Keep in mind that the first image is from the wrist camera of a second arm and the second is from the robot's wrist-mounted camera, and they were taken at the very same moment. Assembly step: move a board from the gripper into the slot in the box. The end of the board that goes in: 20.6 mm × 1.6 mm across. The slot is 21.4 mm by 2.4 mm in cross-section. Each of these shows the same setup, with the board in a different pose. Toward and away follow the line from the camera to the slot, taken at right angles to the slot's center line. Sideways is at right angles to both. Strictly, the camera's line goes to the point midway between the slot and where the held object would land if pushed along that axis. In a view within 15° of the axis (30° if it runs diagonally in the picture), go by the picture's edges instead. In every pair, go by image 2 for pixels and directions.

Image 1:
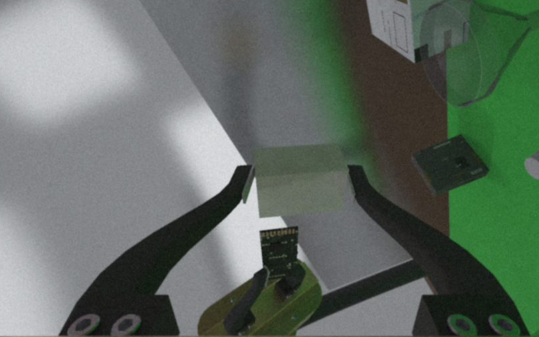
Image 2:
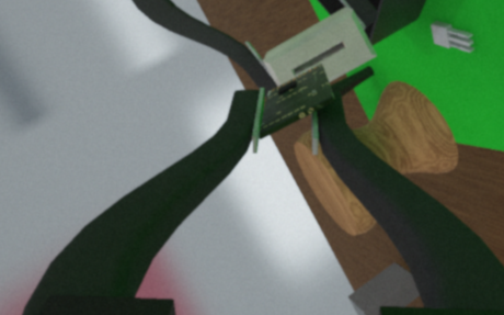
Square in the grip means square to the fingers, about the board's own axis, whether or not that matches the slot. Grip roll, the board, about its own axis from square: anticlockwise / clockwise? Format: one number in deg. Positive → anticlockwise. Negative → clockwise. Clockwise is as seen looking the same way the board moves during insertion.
29.5

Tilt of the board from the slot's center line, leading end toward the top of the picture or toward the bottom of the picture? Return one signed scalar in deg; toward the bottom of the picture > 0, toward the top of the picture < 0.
0.0

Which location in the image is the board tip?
(296, 79)

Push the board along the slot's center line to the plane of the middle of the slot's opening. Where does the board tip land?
(296, 69)

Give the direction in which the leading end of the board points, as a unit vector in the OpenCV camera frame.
[0.03, -0.24, 0.97]

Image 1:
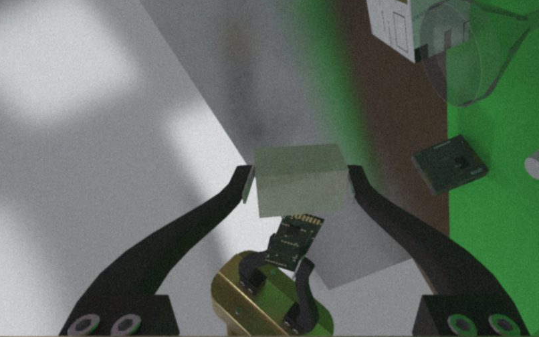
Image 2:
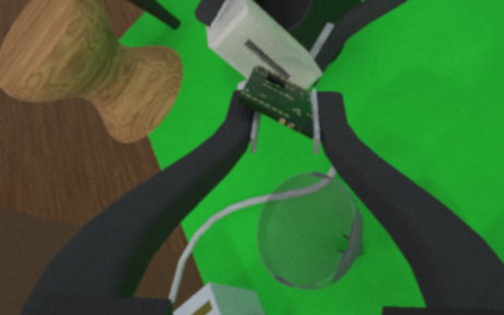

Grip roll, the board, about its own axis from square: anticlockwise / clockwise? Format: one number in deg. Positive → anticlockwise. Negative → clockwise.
-26.9

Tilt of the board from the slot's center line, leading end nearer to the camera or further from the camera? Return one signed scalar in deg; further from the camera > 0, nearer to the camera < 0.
15.7

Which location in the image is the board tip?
(282, 79)

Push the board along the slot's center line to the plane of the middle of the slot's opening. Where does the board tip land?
(277, 69)

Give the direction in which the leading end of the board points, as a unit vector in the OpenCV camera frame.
[0.03, -0.24, 0.97]

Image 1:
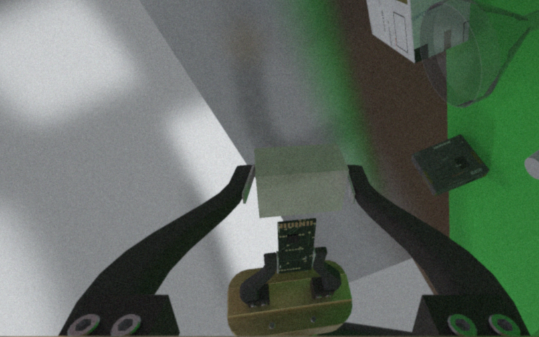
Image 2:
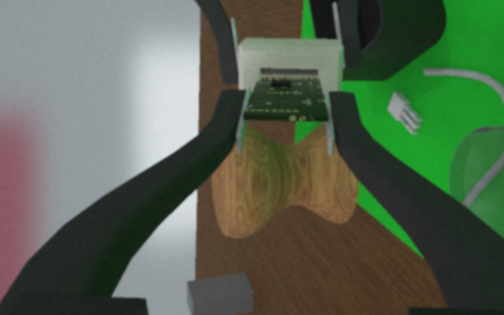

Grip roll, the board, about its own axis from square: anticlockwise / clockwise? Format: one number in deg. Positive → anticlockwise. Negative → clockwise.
0.0

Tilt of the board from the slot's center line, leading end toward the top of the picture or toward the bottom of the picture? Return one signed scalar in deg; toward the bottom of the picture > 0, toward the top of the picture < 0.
0.0

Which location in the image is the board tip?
(288, 79)

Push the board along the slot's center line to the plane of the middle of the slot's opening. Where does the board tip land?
(289, 72)

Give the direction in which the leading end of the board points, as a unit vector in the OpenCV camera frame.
[0.03, -0.24, 0.97]
